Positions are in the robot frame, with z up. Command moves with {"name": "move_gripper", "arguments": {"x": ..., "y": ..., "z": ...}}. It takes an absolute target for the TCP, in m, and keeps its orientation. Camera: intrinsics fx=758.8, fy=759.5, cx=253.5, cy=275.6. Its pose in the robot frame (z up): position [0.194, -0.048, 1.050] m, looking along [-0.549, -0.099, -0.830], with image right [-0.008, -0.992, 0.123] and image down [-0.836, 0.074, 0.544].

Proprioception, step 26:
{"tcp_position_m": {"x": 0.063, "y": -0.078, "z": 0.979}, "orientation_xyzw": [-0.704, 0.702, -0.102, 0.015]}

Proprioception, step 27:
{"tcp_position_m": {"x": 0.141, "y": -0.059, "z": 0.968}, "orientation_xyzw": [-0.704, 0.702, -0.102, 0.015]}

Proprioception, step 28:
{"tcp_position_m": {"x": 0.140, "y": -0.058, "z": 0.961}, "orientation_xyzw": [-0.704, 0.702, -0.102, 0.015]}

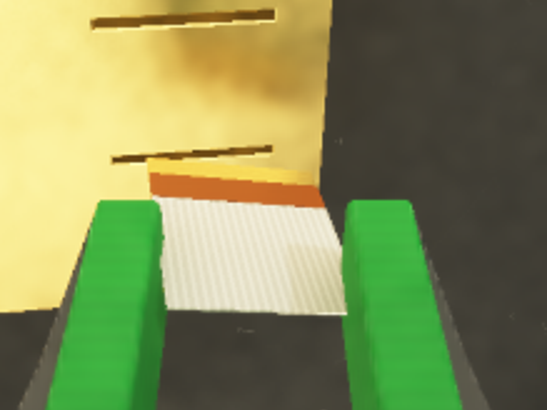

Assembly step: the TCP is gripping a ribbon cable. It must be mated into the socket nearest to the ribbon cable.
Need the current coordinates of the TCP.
{"x": 0.140, "y": -0.058, "z": 0.961}
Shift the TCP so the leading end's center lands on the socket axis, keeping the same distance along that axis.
{"name": "move_gripper", "arguments": {"x": 0.135, "y": -0.053, "z": 0.960}}
